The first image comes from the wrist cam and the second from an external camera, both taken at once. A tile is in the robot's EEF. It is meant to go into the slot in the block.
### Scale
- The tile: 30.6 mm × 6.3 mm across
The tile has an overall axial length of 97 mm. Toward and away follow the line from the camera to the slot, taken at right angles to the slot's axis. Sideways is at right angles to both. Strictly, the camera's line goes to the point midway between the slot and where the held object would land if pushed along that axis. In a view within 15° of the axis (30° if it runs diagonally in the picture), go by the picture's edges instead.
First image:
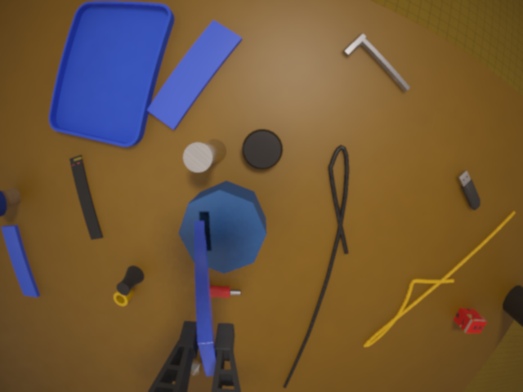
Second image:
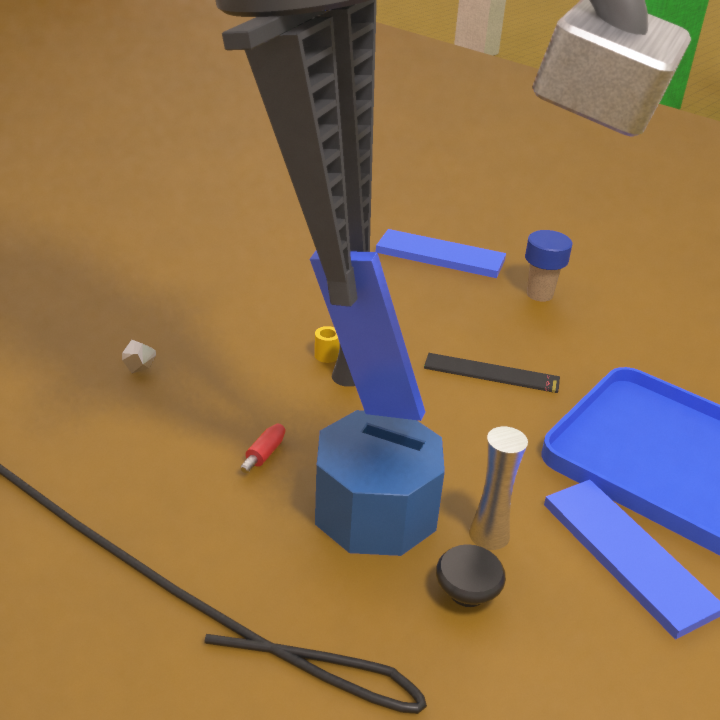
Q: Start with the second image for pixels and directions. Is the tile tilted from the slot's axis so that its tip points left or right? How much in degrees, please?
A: 17° right
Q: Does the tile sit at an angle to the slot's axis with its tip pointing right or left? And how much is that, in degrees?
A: 17° right
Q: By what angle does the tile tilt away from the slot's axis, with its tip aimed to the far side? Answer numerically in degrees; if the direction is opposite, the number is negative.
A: 6
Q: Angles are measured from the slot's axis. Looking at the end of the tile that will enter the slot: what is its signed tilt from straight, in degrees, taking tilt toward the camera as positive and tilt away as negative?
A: -6°
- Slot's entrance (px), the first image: (205, 232)
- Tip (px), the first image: (201, 239)
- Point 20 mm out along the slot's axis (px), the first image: (199, 241)
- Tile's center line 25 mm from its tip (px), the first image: (202, 261)
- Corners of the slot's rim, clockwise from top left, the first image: (199, 211), (208, 211), (211, 251), (202, 251)
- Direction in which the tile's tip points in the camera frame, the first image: [-0.20, -0.45, 0.87]
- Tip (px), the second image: (395, 413)
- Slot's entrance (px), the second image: (393, 436)
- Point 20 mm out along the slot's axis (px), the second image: (395, 405)
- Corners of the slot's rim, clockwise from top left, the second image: (367, 423), (424, 441), (419, 450), (361, 431)
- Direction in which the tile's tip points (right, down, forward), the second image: [0.26, 0.74, 0.62]
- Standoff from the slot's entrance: 15 mm
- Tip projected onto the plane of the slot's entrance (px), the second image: (393, 436)
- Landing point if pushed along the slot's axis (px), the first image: (205, 231)
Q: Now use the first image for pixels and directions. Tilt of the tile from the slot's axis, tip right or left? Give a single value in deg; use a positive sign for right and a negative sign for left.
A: -17
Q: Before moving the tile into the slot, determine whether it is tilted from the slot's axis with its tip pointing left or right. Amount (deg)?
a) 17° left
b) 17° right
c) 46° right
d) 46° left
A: a
